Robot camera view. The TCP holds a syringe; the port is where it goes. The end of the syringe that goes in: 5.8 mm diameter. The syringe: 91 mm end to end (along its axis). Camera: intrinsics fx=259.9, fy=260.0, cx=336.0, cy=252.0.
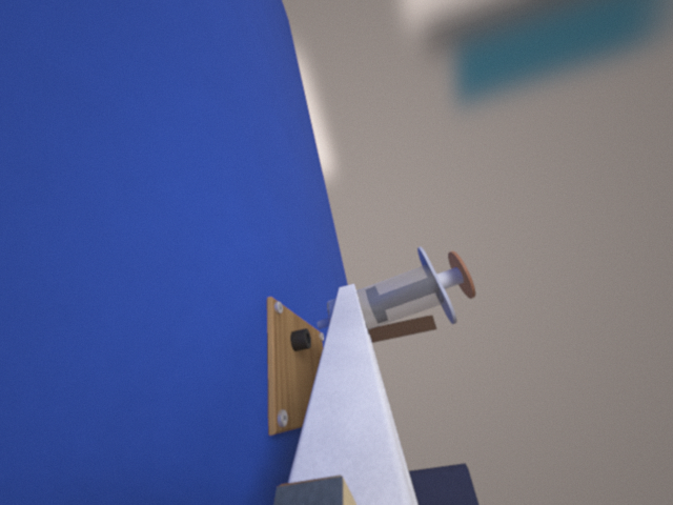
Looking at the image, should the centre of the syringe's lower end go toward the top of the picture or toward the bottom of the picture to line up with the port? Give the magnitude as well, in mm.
6.1 mm down

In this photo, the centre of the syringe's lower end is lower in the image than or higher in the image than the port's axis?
Higher

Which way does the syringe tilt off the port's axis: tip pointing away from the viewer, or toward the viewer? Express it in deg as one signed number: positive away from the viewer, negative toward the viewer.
+2.7

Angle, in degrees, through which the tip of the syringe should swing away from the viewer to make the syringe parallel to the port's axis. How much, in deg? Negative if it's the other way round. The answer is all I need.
-2.7

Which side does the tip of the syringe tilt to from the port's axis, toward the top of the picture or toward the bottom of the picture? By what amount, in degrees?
6.5° down
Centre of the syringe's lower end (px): (318, 325)
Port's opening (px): (308, 338)
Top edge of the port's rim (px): (307, 332)
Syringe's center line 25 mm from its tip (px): (355, 312)
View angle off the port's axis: 72.2°
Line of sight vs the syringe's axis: 72.3°
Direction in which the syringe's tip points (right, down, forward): [-0.92, 0.37, 0.15]
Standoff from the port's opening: 7.2 mm
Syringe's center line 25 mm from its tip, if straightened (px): (357, 316)
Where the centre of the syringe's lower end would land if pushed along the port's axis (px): (307, 328)
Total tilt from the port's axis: 7.0°
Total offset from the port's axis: 6.4 mm
